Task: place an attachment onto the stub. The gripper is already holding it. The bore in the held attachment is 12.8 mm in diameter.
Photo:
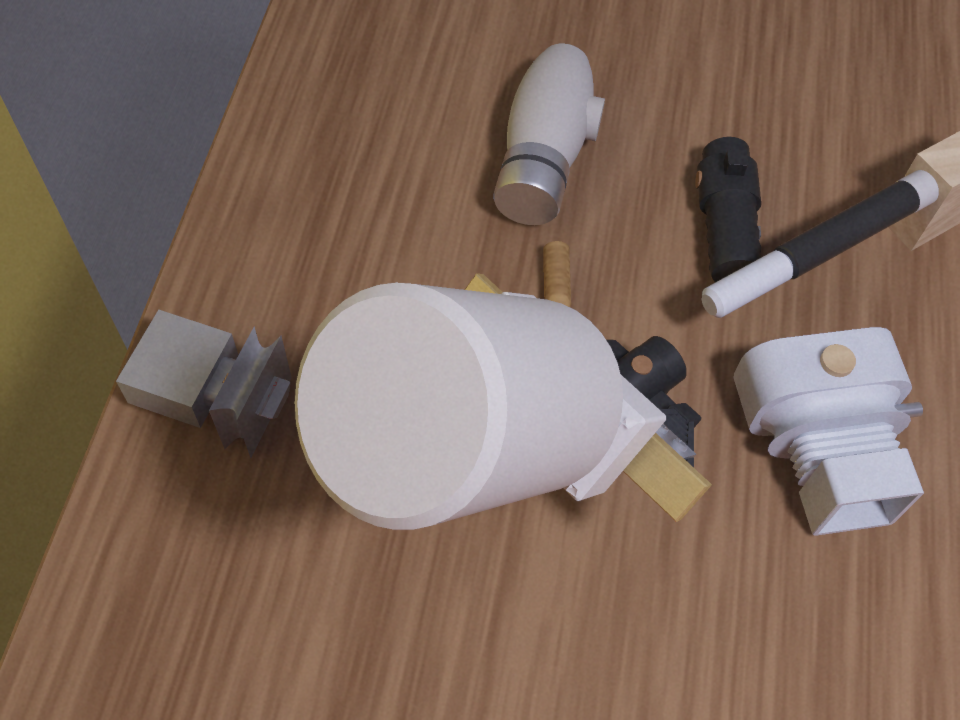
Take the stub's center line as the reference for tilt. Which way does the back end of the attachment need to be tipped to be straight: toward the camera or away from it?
The back end needs to be tipped away from the camera.

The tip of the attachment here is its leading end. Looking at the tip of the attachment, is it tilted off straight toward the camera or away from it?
Away

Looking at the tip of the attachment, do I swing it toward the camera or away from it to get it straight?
Toward

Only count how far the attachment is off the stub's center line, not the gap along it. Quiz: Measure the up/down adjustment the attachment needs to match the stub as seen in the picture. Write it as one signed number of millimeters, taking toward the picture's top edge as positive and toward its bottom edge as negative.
+9.7 mm

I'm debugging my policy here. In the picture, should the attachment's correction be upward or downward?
Upward

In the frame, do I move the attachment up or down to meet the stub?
up

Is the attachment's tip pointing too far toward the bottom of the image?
No

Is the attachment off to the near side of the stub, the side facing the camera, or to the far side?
far

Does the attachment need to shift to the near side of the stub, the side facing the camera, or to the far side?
near

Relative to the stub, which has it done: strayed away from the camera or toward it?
away
